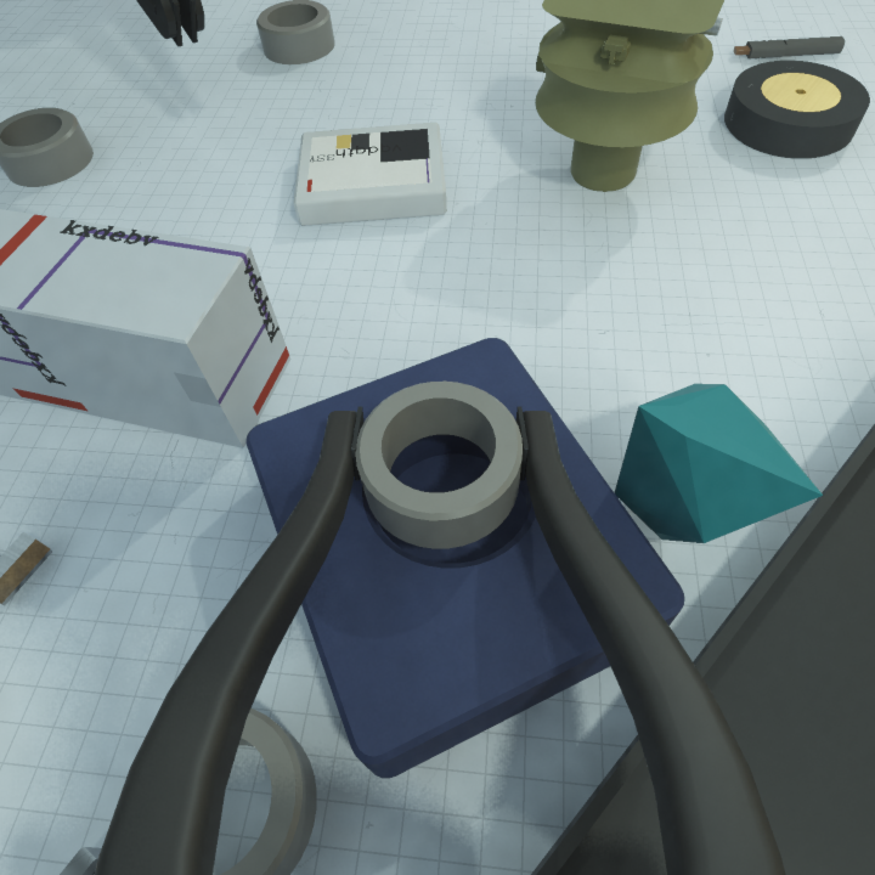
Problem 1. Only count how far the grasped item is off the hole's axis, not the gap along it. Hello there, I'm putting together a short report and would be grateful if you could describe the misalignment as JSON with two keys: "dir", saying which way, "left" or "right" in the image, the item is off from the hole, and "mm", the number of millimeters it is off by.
{"dir": "left", "mm": 2}

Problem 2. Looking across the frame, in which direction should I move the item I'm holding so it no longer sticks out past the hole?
To the right.

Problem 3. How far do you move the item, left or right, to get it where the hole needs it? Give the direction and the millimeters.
2 mm right
